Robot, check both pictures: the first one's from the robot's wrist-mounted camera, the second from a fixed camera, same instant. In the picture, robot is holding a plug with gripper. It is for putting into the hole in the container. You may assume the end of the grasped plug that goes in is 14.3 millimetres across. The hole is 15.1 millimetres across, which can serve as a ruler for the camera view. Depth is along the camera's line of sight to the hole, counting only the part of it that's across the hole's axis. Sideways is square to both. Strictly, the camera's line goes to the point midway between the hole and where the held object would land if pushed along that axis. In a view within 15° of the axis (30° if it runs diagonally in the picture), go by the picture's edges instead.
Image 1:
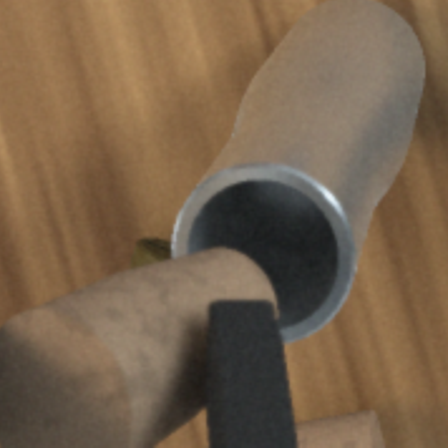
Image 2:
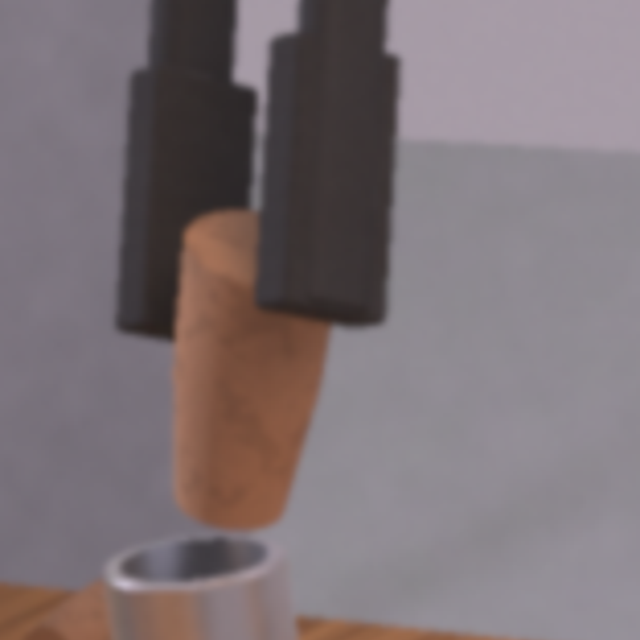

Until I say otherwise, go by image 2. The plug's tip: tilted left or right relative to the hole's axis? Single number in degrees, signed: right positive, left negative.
-13

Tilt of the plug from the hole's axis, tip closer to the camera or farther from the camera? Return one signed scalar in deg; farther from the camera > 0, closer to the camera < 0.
17

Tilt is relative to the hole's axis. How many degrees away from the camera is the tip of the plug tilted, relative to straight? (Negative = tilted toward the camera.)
17°
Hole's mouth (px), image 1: [262, 255]
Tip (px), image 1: [227, 304]
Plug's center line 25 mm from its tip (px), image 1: [80, 386]
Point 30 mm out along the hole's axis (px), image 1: [215, 353]
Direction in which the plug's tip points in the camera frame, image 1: [0.54, -0.06, 0.84]
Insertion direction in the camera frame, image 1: [0.20, -0.05, 0.98]
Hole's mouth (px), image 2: [194, 559]
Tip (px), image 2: [230, 501]
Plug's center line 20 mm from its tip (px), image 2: [253, 328]
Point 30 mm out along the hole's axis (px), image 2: [153, 266]
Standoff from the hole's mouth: 5.6 mm
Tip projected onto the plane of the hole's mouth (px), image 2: [237, 555]
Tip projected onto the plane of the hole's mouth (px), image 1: [236, 287]

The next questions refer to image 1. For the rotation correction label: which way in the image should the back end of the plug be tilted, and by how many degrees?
Right, 18°
